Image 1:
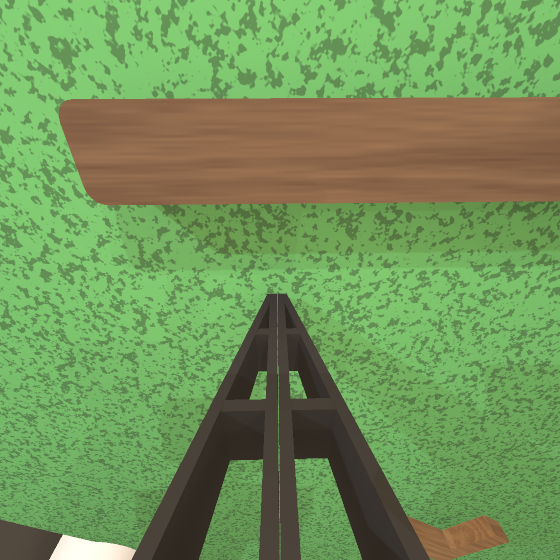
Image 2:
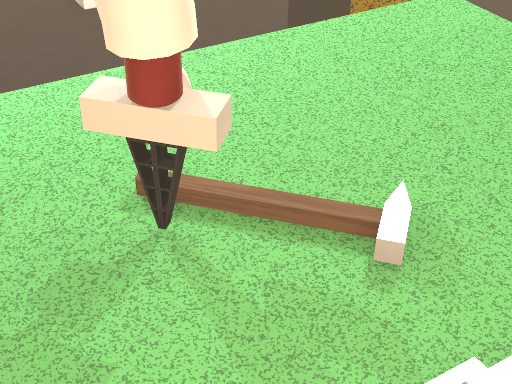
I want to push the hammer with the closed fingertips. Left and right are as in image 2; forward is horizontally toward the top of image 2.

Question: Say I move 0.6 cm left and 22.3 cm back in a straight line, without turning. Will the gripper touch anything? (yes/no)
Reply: no
